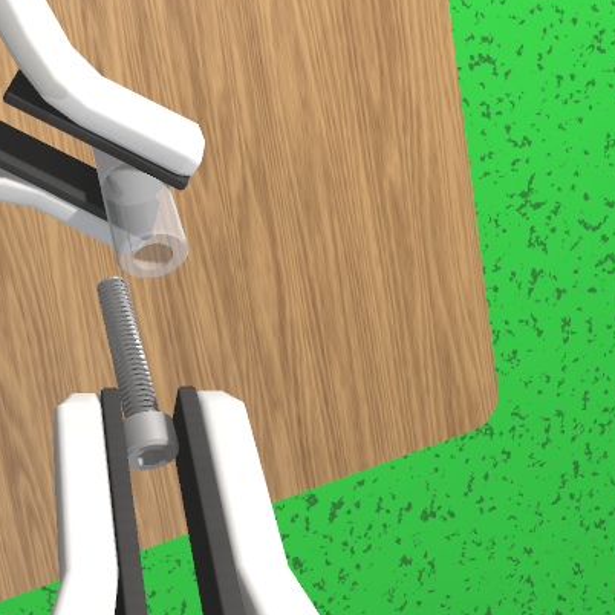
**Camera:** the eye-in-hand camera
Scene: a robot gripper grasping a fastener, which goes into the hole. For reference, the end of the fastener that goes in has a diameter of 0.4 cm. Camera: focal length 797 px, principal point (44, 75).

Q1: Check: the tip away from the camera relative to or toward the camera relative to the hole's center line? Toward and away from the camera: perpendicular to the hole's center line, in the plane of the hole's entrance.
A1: toward

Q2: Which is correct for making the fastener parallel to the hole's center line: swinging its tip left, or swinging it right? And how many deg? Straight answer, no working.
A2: right, 1.1°
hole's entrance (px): (153, 256)
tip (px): (111, 285)
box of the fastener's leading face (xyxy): [96, 275, 127, 295]
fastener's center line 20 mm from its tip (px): (147, 438)
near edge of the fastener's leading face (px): (109, 275)
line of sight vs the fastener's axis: 54.2°

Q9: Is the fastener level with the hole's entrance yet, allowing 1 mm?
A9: no
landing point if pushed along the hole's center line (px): (102, 242)
